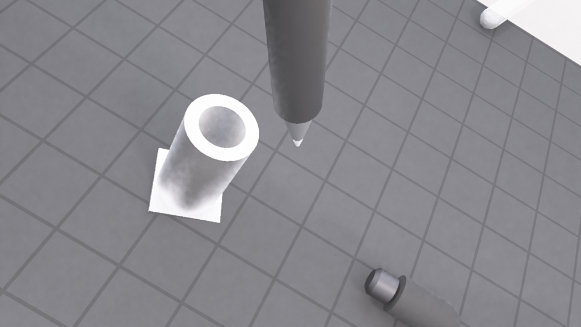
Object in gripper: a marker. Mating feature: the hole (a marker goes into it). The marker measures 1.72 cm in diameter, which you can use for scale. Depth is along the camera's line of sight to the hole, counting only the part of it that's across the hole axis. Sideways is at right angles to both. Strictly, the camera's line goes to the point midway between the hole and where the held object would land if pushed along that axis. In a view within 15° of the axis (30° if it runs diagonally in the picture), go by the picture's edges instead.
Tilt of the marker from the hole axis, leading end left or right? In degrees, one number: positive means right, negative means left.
17
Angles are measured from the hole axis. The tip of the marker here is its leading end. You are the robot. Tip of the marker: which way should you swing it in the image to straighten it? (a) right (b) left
b
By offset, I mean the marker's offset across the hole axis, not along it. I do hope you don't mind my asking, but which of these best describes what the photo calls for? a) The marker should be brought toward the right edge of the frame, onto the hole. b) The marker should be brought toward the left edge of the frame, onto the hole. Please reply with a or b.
b
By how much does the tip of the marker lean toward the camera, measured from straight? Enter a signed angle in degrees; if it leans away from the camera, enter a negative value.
-20°
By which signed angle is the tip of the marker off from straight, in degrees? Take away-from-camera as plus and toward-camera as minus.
+20°
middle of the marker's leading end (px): (297, 144)
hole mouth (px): (222, 126)
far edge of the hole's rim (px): (234, 111)
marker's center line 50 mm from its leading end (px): (297, 85)
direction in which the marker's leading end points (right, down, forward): [0.00, 0.35, 0.94]
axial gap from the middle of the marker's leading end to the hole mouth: 2.1 mm
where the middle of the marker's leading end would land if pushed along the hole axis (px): (295, 146)
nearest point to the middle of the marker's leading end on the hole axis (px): (224, 124)
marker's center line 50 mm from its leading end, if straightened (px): (357, 73)
